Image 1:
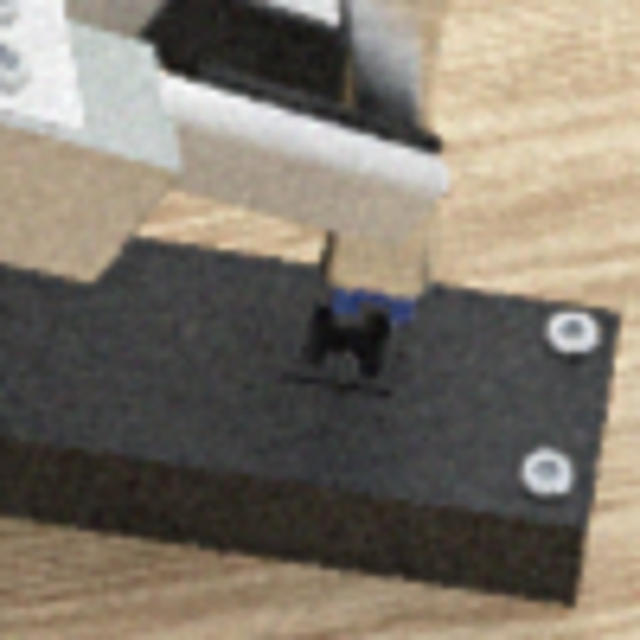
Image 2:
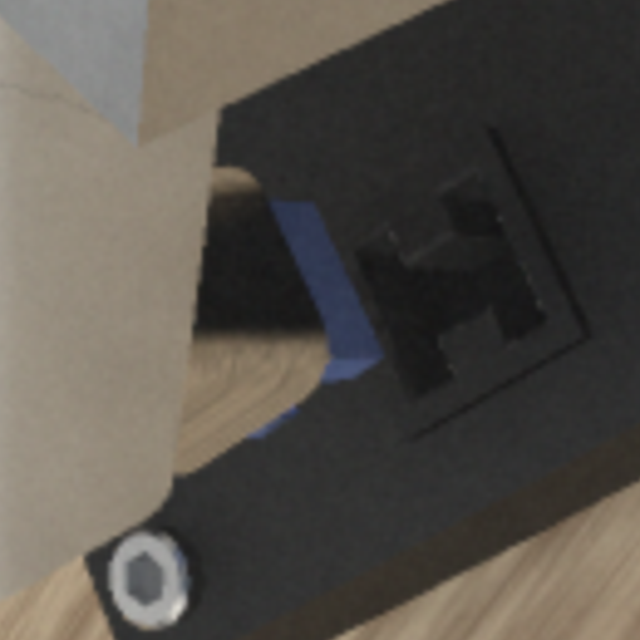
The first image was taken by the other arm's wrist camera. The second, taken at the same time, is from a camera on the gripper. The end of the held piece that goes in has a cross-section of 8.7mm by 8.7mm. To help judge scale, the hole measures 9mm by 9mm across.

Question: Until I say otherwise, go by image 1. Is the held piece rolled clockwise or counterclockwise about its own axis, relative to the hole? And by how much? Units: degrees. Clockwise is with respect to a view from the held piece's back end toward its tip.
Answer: Counterclockwise, 1 degree

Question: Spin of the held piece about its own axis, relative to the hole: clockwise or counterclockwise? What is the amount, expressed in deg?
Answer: Counterclockwise, 1 degree

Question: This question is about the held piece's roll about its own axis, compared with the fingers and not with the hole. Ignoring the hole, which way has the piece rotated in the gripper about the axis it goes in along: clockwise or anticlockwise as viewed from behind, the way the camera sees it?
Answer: clockwise

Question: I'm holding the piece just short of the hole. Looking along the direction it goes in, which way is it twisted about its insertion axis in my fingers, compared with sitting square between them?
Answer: Clockwise
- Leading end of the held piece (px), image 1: [378, 290]
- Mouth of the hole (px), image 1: [346, 339]
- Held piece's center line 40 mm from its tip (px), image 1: [392, 47]
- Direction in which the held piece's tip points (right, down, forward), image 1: [-0.11, 0.60, 0.79]
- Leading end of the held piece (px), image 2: [291, 321]
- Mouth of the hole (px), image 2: [443, 285]
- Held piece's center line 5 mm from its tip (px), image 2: [230, 322]
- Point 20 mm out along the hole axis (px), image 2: [219, 276]
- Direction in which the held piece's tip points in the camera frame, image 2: [0.73, -0.06, 0.68]
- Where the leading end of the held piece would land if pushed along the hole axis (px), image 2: [395, 322]
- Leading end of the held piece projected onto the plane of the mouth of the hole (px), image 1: [377, 342]
